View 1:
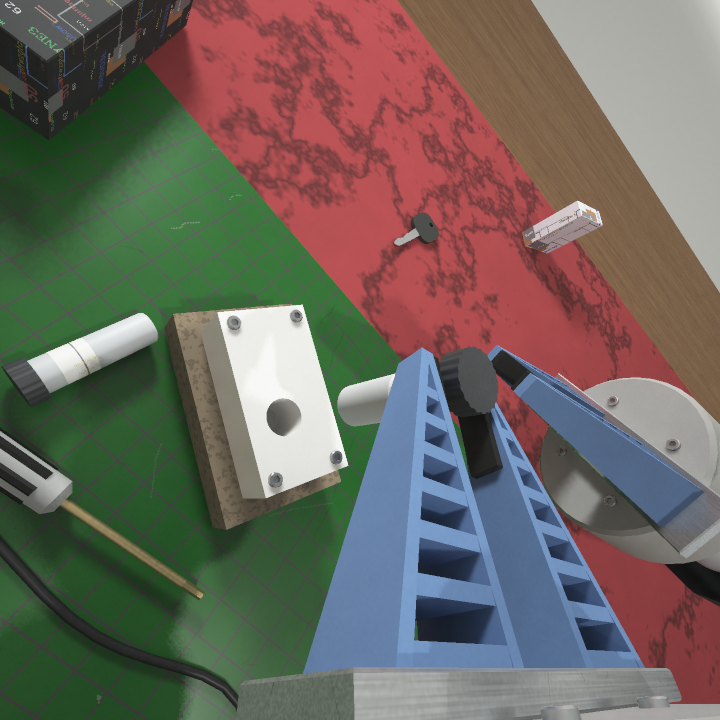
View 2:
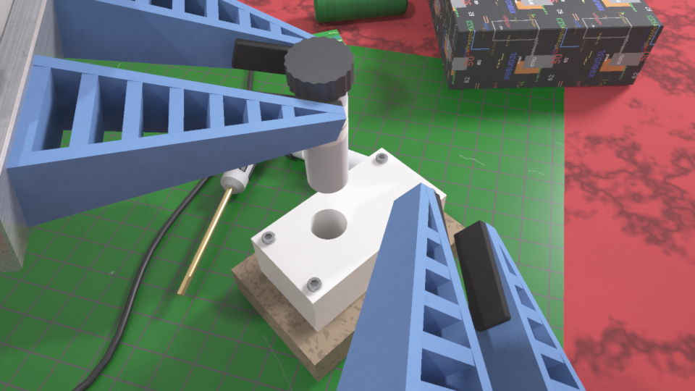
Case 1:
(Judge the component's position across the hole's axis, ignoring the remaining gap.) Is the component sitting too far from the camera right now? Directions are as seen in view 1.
Yes

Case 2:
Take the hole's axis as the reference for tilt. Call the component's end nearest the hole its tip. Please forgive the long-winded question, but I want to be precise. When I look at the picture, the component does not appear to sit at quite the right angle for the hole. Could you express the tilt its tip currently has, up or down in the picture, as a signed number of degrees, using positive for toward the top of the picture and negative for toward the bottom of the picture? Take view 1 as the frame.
+4°

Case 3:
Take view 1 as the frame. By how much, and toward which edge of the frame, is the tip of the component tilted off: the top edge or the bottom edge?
4° toward the top edge

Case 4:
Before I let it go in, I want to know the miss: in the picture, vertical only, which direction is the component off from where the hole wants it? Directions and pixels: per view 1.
Down

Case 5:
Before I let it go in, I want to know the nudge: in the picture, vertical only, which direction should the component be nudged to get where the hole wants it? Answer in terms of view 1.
Up

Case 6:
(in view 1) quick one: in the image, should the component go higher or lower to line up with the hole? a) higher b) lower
a

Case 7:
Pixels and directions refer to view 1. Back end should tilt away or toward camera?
toward

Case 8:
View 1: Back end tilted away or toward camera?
away
